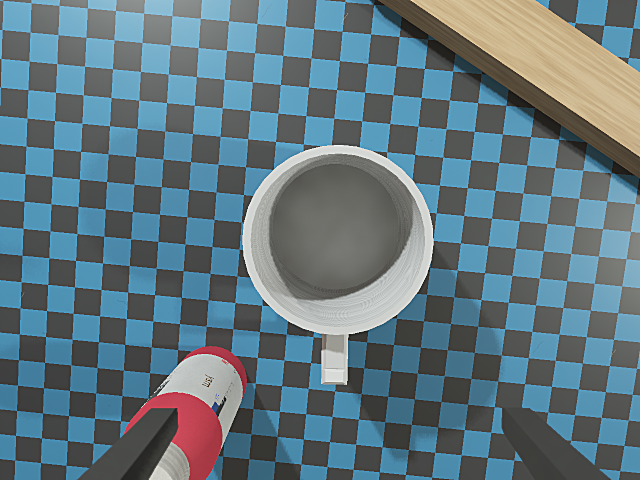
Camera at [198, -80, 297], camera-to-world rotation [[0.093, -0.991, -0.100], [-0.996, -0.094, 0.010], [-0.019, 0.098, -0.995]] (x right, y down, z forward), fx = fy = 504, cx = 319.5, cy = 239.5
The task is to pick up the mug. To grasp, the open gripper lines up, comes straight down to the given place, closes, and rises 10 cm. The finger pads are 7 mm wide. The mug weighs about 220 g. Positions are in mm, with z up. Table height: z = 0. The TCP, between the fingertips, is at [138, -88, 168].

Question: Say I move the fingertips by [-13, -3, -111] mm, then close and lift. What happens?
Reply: It's held firmly, and lifts cleanly.

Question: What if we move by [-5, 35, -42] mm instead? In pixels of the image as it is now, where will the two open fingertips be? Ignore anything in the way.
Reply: [114, 367] and [359, 367]
